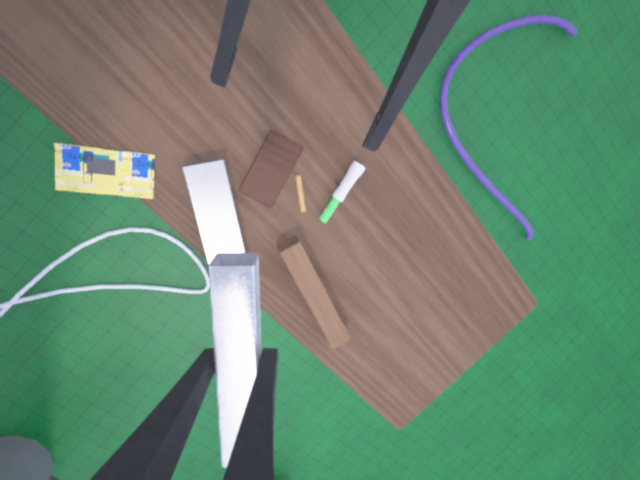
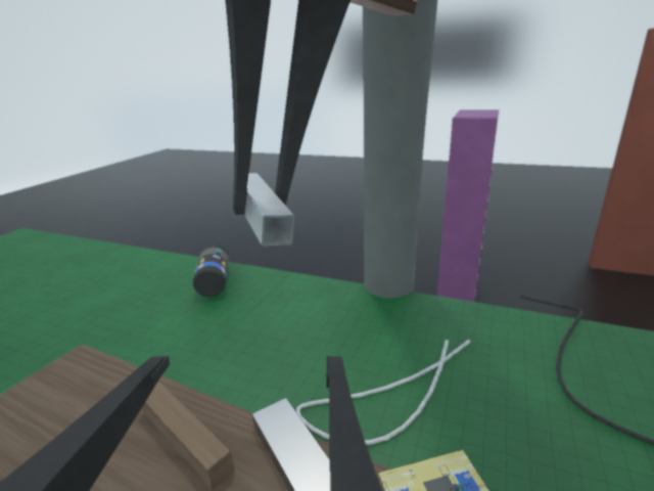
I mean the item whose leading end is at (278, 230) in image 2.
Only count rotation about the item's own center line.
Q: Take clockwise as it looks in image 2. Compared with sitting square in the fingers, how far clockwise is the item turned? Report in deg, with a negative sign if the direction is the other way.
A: -4
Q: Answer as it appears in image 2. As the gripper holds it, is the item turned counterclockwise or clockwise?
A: counterclockwise
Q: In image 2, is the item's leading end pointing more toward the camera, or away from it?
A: toward
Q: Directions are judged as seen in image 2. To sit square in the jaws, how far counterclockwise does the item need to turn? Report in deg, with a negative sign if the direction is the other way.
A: -4
